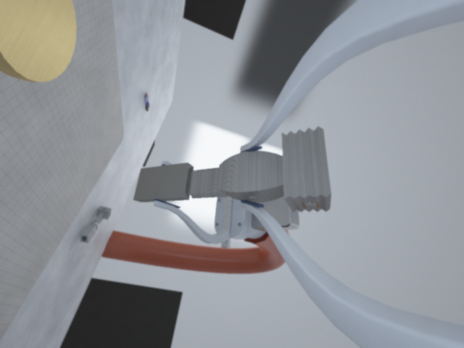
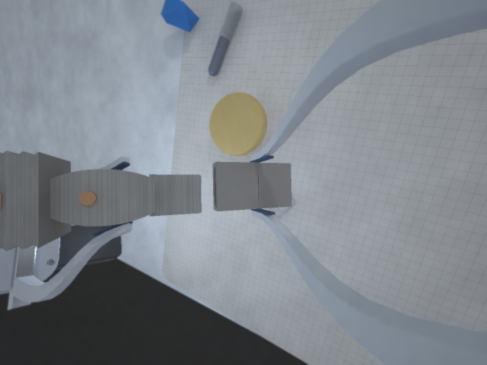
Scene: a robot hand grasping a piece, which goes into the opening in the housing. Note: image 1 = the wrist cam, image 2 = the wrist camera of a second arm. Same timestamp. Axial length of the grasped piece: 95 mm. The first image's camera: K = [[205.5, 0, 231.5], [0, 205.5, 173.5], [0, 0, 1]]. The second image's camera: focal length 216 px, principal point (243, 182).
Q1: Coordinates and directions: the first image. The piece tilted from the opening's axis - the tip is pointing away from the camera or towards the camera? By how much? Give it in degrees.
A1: 0 deg
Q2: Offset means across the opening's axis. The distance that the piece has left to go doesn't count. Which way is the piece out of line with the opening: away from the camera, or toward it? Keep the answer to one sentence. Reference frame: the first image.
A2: It is out of line toward the camera.
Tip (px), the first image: (192, 183)
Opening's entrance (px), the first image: (189, 181)
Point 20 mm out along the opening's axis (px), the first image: (210, 179)
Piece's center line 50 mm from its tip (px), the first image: (254, 177)
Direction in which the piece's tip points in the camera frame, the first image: [-0.92, 0.09, 0.38]
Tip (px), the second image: (200, 193)
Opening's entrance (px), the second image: (214, 186)
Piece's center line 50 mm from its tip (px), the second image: (107, 196)
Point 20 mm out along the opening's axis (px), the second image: (180, 187)
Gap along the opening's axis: 7.6 mm
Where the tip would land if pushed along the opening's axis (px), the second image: (212, 193)
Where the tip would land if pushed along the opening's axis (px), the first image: (184, 183)
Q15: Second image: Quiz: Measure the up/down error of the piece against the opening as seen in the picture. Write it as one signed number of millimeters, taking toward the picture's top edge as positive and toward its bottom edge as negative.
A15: -4.2 mm
